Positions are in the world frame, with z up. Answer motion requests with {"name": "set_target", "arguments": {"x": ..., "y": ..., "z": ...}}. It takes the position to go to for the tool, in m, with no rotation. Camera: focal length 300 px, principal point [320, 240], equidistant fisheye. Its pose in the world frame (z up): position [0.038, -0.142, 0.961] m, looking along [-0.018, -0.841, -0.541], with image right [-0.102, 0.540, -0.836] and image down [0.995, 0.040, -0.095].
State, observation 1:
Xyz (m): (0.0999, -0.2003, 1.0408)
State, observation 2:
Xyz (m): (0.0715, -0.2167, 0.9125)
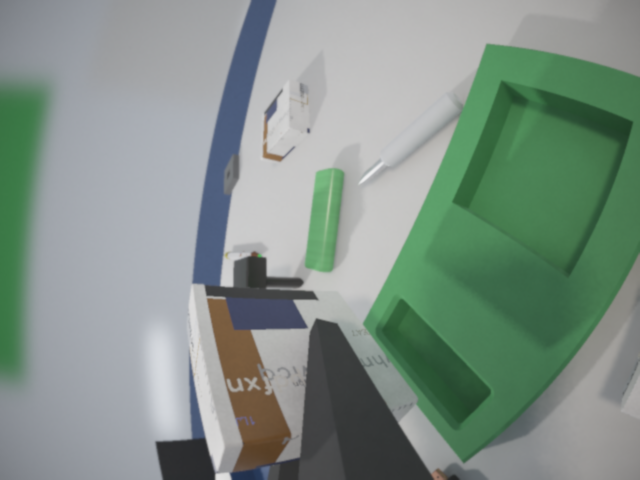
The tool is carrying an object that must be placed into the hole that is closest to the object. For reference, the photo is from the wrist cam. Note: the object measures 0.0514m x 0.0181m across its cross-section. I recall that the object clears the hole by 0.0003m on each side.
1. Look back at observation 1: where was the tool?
(0.0999, -0.2003, 1.0408)

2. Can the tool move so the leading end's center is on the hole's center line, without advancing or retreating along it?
{"name": "set_target", "arguments": {"x": 0.0733, "y": -0.2062, "z": 0.9125}}

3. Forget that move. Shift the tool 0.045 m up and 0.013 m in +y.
{"name": "set_target", "arguments": {"x": 0.0715, "y": -0.2037, "z": 0.9575}}
